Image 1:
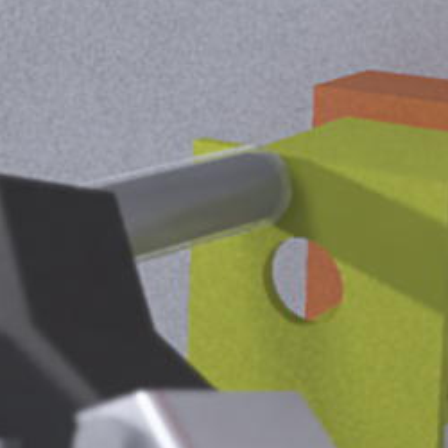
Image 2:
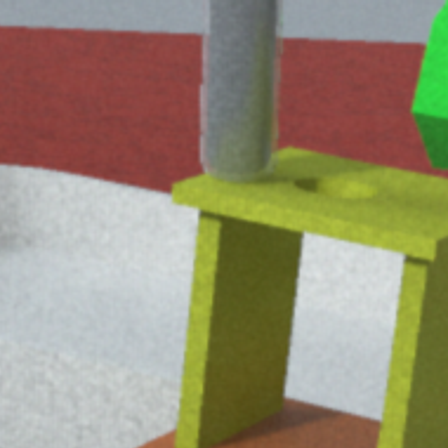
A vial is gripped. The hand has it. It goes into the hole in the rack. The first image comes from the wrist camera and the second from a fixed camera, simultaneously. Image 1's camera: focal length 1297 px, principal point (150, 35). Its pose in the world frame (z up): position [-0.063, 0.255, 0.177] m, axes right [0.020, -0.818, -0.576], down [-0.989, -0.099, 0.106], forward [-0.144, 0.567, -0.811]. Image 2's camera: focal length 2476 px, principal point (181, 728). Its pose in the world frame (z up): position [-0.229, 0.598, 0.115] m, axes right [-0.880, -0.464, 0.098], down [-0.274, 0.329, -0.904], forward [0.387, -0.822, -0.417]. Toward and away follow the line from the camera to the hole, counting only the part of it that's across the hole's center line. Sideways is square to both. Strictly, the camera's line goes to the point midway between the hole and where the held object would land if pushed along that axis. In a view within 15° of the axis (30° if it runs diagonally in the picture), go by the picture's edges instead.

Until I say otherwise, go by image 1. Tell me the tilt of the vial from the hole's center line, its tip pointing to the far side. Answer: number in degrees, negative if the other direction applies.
-10.1

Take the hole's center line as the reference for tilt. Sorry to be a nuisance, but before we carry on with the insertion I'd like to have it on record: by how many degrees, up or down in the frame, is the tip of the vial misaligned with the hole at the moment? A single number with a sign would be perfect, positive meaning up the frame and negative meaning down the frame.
-5.3°

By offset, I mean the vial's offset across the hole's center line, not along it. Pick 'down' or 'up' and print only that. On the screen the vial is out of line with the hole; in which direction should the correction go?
down

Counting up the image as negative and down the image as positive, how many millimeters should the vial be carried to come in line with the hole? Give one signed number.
+11.9 mm

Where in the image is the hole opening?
(302, 282)

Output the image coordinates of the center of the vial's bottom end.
(263, 183)

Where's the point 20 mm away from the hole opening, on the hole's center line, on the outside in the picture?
(206, 334)

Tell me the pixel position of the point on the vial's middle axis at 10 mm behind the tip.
(201, 200)

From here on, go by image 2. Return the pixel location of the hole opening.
(335, 187)

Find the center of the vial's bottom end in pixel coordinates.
(238, 168)

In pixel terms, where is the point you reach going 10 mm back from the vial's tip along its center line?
(240, 88)

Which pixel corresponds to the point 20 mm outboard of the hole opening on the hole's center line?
(356, 18)

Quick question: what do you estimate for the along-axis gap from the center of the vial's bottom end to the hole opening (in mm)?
1.0

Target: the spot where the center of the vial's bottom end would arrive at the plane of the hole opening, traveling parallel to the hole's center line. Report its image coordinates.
(237, 176)

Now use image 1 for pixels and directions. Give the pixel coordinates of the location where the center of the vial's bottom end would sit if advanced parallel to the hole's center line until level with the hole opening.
(267, 182)

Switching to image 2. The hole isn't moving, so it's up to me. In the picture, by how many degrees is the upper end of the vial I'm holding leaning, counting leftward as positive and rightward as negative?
3.9°

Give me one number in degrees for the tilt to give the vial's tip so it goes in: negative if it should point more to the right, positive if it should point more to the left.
+3.9°
